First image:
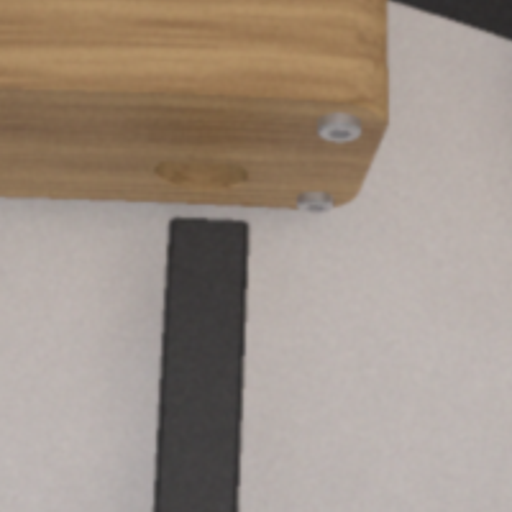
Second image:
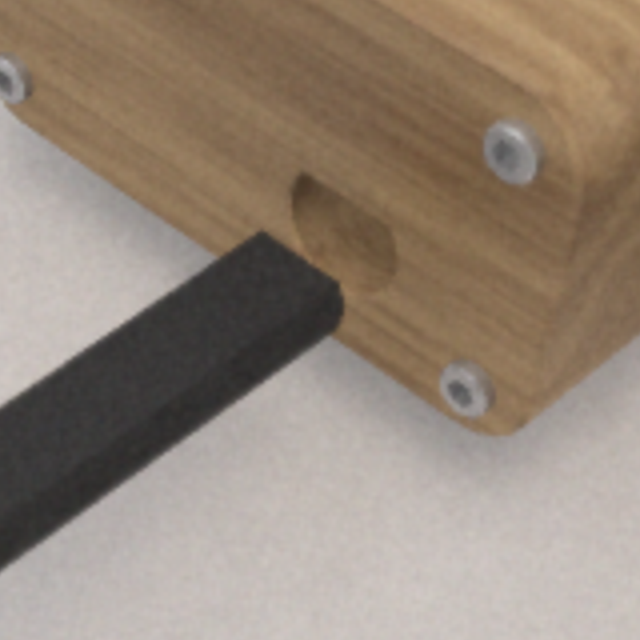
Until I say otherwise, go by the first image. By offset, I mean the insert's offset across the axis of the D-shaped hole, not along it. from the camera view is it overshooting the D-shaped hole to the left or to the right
to the right
